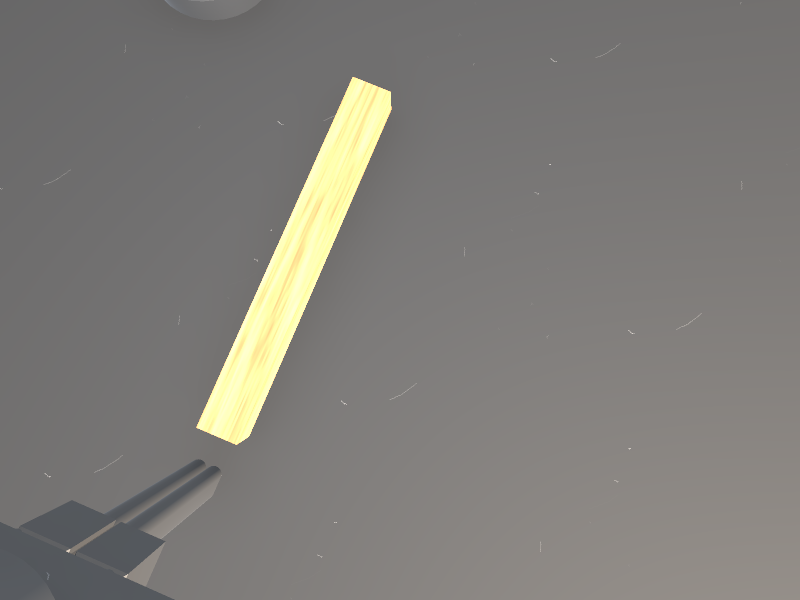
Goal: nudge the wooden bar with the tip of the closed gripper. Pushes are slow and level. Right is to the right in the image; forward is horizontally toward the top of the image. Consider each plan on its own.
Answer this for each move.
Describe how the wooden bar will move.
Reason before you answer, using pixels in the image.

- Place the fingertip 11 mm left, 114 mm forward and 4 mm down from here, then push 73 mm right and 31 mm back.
Center of mass: [300, 257]
Path: [194, 288] to [311, 338]
Looking along the push, its line passes 44 mm right of the center of mass.
Pushing on the right turns it counterclockwise.
Answer: It slides, and turns counterclockwise by about 25° (seen from above).

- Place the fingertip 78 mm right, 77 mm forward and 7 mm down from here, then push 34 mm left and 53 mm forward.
Center of mass: [300, 257]
Path: [337, 348] to [285, 264]
Looking along the push, its line passes 11 mm left of the center of mass.
Pushing on the left turns it clockwise.
Answer: It slides, and turns clockwise by about 10° (seen from above).

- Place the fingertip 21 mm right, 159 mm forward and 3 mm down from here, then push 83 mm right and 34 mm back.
Center of mass: [300, 257]
Path: [247, 217] to [378, 271]
Looking along the push, its line passes 10 mm left of the center of mass.
Pushing on the left turns it clockwise.
Answer: It slides, and turns clockwise by about 30° (seen from above).
